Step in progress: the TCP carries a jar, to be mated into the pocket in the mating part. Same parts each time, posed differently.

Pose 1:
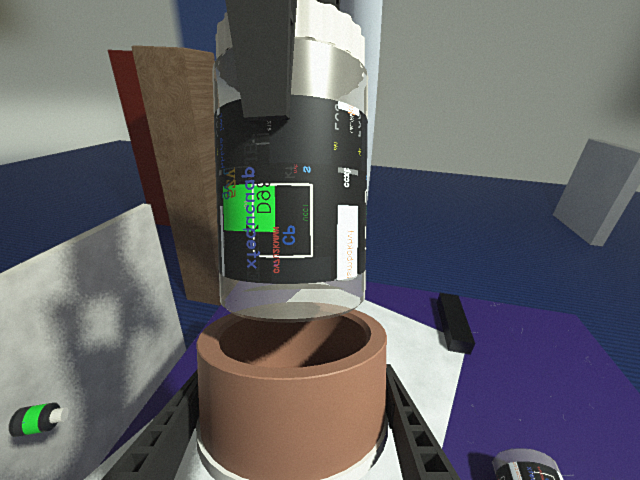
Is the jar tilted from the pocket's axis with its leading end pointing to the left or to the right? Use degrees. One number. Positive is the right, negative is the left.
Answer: 0
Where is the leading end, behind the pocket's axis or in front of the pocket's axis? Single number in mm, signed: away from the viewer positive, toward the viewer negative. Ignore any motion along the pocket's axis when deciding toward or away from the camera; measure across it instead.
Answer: 0.0
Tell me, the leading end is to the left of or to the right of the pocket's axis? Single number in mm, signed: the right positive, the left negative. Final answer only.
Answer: 0.0
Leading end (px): (294, 298)
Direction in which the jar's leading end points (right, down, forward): [0.00, 1.00, 0.09]
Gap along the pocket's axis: 14.3 mm

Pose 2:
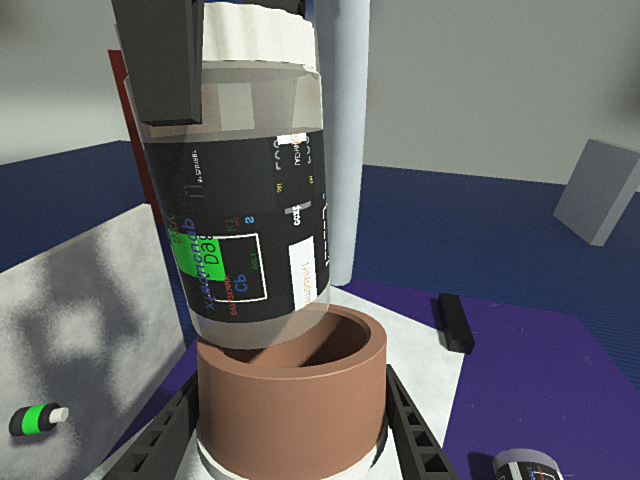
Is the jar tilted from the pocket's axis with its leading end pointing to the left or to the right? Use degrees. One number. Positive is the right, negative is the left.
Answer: 6
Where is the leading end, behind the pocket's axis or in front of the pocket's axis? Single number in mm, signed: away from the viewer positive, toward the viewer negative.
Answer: 9.0
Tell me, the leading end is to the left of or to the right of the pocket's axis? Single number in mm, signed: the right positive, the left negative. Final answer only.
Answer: -14.0
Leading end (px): (264, 303)
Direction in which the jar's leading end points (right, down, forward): [0.05, 0.91, 0.41]
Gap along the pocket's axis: 10.0 mm

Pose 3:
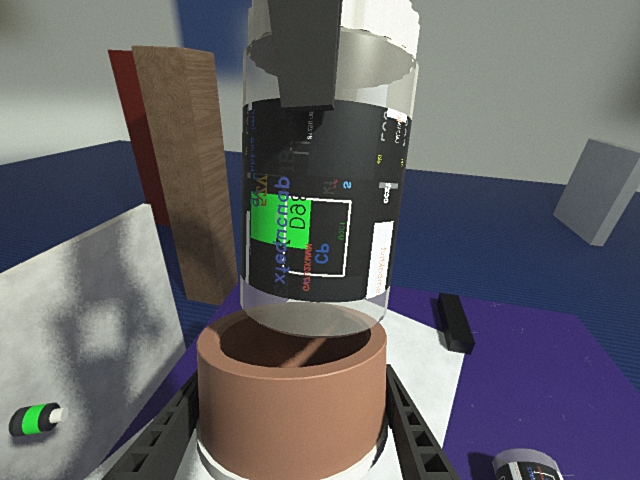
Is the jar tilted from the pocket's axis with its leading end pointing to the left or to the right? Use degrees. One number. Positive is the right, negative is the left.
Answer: -4
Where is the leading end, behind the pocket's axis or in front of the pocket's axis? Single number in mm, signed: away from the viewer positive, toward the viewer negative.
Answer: -2.8
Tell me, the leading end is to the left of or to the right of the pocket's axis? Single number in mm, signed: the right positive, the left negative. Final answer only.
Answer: 9.0
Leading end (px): (314, 301)
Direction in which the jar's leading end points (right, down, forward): [-0.07, 0.97, 0.22]
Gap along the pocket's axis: 13.4 mm

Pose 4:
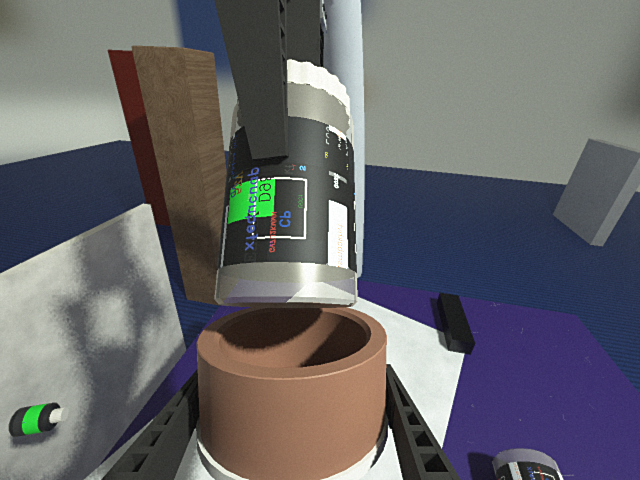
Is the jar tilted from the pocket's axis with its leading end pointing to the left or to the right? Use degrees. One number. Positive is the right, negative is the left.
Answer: -2
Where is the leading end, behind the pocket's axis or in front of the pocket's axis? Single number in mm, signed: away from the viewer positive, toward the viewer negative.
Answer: 1.0
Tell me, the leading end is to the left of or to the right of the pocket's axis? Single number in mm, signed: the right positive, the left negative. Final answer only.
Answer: -3.1
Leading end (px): (287, 305)
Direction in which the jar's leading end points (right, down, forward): [-0.01, 0.97, -0.25]
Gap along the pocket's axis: 10.5 mm

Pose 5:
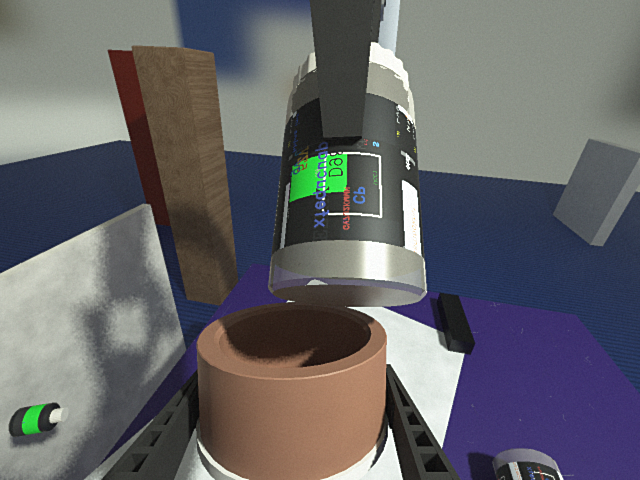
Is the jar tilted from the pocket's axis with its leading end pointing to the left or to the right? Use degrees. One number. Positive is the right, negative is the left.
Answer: -3
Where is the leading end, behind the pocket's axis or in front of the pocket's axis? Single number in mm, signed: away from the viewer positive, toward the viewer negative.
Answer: -12.1
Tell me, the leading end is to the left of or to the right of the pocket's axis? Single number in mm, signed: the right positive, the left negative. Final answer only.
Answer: 22.5
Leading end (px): (345, 298)
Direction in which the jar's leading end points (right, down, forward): [-0.05, 0.95, -0.32]
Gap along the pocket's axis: 17.8 mm

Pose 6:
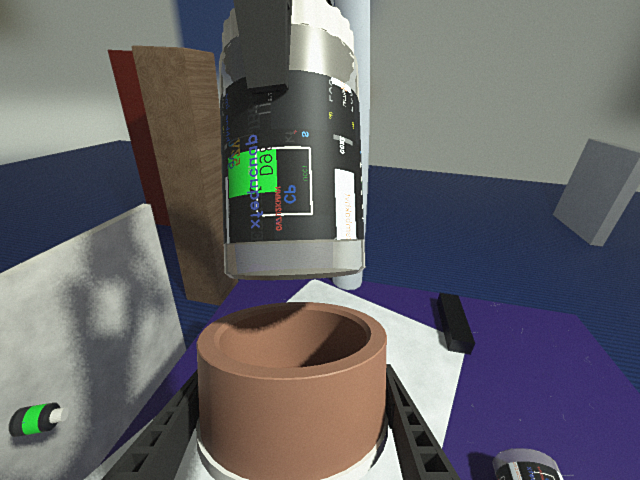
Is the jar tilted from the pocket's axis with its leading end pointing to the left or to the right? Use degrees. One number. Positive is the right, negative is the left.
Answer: 1
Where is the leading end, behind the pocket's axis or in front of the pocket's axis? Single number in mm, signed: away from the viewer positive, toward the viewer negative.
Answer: 4.5
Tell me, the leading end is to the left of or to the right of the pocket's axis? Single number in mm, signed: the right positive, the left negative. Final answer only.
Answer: 1.1
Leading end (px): (296, 272)
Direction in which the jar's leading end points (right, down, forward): [0.03, 1.00, -0.02]
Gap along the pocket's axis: 25.3 mm

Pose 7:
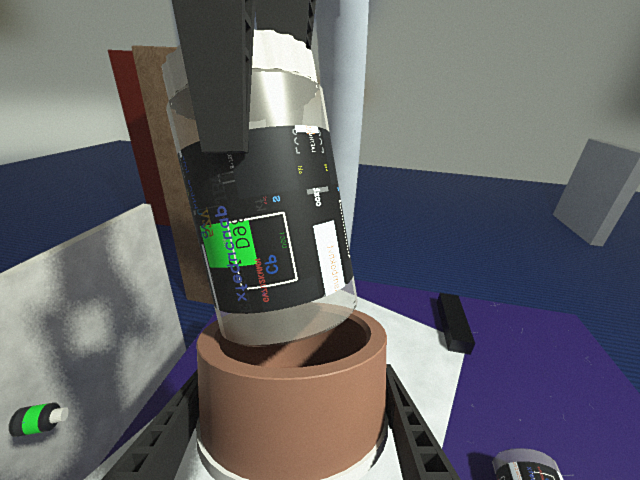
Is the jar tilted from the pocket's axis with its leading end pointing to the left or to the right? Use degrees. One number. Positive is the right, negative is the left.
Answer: 10
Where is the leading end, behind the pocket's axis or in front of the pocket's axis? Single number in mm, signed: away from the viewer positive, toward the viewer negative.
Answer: 4.4
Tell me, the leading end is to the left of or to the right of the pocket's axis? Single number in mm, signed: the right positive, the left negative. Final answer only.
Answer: -1.5
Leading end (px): (291, 313)
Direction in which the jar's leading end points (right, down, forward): [0.18, 0.97, 0.15]
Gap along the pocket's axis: 5.7 mm
